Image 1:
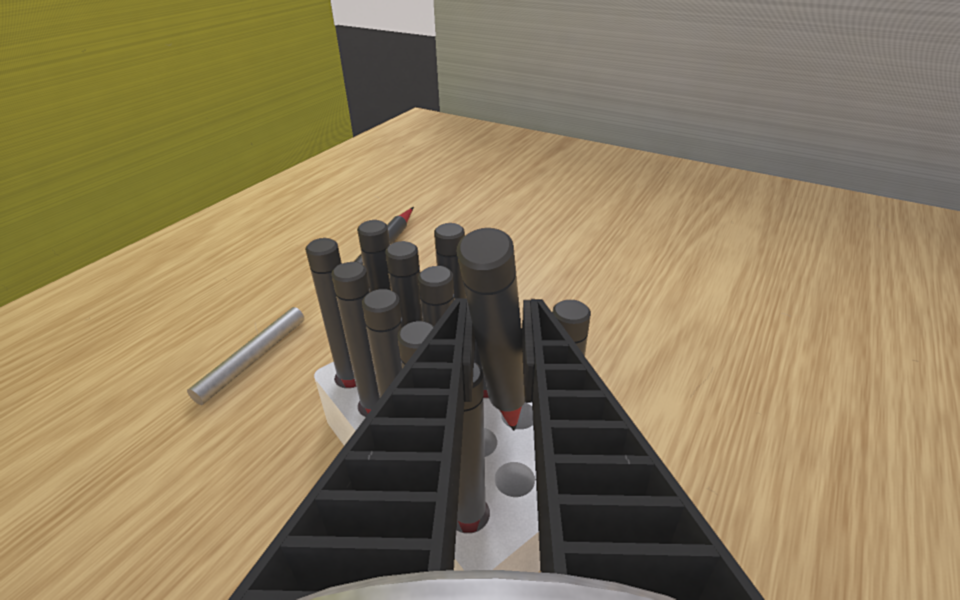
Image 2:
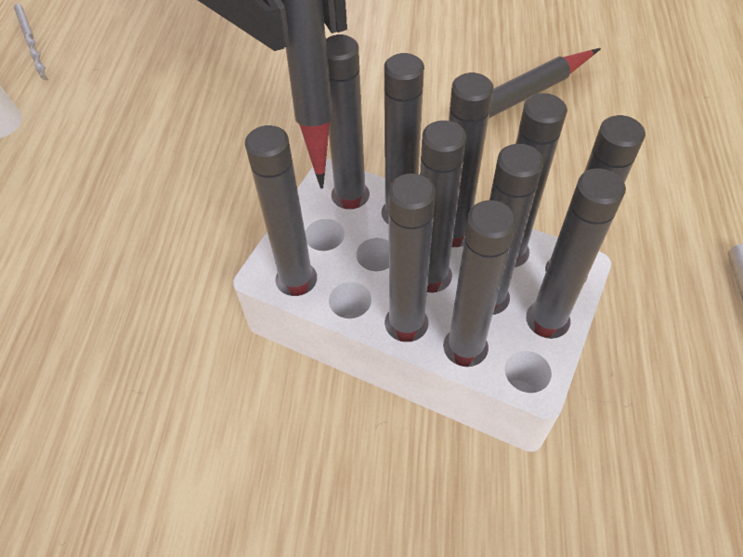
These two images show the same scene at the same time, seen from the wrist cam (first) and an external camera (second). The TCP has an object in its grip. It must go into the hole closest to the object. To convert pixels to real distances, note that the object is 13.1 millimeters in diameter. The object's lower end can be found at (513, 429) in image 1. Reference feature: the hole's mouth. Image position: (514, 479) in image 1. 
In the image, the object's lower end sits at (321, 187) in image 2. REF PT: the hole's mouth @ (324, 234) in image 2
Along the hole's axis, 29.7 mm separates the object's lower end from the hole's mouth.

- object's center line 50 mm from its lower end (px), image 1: (502, 360)
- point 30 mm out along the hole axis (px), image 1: (516, 431)
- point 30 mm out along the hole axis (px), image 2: (317, 186)
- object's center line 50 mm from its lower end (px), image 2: (307, 56)
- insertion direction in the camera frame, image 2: [0.02, 0.55, 0.84]
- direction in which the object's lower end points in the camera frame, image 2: [0.05, 0.76, 0.65]
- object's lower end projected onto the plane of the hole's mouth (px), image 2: (328, 235)
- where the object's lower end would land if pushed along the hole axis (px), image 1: (512, 476)
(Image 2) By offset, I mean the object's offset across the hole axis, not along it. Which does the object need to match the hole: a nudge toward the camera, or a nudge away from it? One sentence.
It needs a nudge away from the camera.
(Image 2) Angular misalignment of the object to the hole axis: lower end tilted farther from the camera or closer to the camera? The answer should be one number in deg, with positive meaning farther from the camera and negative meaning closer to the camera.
-16
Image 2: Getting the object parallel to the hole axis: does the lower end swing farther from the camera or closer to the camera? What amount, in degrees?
farther, 16°
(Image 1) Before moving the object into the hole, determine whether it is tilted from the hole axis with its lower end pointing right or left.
right
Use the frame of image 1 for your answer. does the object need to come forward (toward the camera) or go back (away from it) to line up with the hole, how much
forward, 1.2 mm
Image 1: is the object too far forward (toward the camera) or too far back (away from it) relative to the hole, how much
too far back, 1.2 mm
